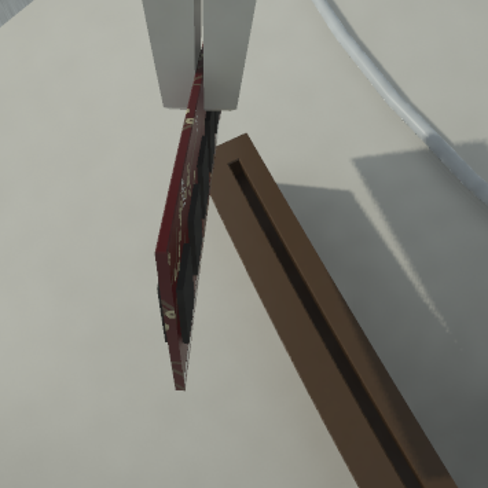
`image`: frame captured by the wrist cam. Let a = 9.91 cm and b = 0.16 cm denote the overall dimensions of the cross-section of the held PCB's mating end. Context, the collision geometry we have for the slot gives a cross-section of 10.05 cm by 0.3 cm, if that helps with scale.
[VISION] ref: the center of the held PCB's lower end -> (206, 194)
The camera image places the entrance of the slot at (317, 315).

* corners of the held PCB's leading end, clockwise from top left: (219, 88), (224, 88), (187, 378), (177, 377)
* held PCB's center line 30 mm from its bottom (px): (201, 73)
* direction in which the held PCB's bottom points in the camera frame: [-0.02, 0.86, 0.50]
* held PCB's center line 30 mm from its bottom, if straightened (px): (165, 102)
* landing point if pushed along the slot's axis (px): (227, 240)
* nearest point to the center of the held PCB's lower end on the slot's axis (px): (306, 276)
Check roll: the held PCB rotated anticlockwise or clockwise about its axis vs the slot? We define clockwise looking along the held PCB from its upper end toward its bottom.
clockwise
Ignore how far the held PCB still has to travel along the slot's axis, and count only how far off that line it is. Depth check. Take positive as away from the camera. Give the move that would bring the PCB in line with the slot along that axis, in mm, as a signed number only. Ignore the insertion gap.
-27.2
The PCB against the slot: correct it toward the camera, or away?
toward the camera
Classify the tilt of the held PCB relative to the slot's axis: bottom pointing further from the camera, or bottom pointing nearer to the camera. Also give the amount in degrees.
nearer, 12.1°
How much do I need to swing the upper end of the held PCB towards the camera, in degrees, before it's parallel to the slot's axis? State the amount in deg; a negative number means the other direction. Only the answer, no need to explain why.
12.1
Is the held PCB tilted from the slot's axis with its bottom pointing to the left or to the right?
left
